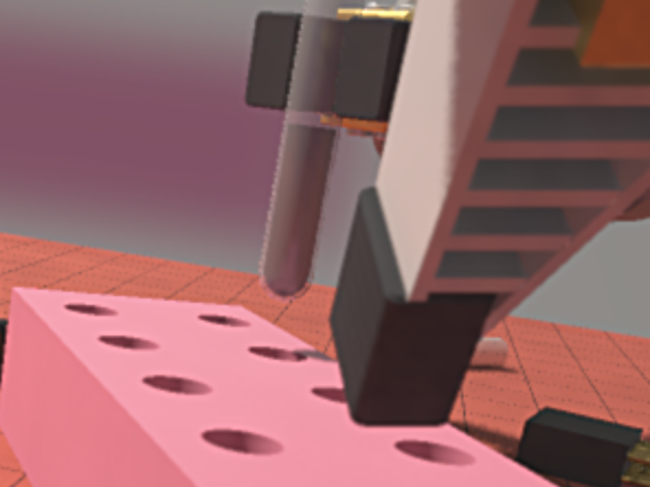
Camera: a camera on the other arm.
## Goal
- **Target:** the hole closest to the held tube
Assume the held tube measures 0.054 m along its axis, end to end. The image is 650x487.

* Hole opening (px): (277, 353)
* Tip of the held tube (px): (281, 300)
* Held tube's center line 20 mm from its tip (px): (301, 188)
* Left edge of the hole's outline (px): (247, 348)
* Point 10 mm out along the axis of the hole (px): (287, 299)
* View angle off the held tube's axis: 81 degrees
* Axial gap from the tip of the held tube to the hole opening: 0.009 m
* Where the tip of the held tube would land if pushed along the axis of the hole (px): (272, 348)
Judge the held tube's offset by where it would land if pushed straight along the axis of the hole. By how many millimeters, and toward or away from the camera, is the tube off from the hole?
4 mm away from the camera.
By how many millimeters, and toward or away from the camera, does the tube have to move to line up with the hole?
4 mm toward the camera.
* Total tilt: 0 degrees
